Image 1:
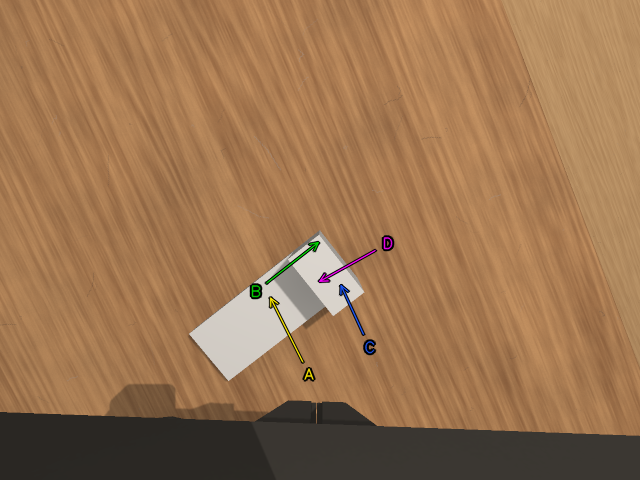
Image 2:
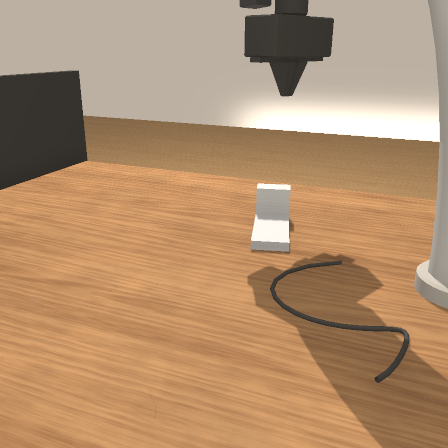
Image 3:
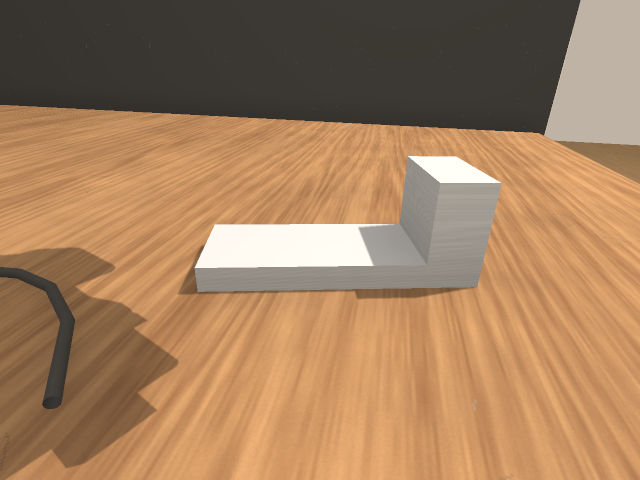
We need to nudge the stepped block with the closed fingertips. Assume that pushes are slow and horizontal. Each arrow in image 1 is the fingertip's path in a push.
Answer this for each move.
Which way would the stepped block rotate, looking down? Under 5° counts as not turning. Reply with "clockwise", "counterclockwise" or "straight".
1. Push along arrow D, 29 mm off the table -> straight
